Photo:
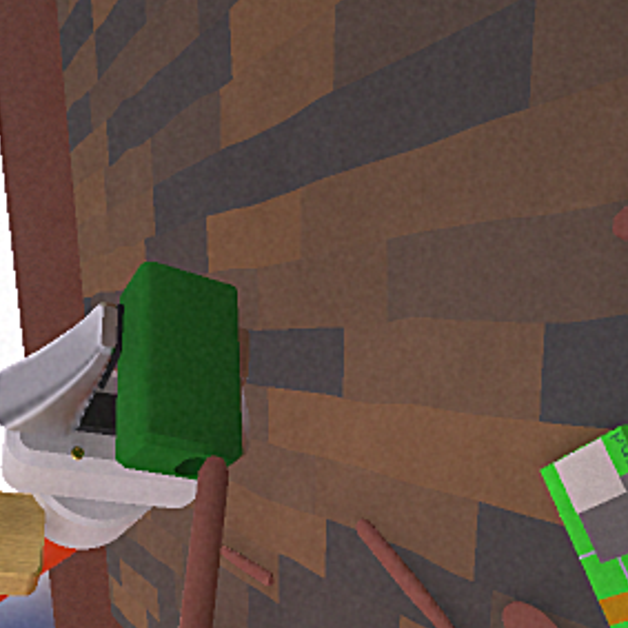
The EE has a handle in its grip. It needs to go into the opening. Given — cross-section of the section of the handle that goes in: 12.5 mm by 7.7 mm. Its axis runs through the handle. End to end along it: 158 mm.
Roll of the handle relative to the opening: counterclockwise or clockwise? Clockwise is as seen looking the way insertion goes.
Counterclockwise

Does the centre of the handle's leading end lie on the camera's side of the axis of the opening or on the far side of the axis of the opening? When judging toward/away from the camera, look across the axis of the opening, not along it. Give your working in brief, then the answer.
Leading end at [214, 462], opening at [194, 467]
Gap along the axis ≈ 3.3 mm
Pushed straight in, it lands at [214, 450]
Its miss has a component of 15.9 px towards the camera
Scale that way ≈ 1.45 px/mm
Offset = 15.9 / 1.45 = 11.0 mm
=> Camera's side

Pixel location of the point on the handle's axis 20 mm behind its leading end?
[206, 535]

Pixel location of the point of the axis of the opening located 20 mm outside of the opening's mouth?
[194, 537]
